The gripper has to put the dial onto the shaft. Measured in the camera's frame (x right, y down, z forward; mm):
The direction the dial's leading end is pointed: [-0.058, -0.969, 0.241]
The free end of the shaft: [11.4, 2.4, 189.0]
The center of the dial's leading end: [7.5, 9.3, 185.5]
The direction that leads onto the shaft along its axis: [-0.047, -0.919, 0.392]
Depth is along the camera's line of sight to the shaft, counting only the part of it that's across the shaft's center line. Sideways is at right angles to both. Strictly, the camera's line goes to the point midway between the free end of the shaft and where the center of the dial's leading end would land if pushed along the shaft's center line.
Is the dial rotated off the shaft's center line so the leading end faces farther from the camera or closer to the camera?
Closer
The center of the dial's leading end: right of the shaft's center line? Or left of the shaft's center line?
Left
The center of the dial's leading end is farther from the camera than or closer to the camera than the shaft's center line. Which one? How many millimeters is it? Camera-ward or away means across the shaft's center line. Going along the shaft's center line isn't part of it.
0.8 mm closer
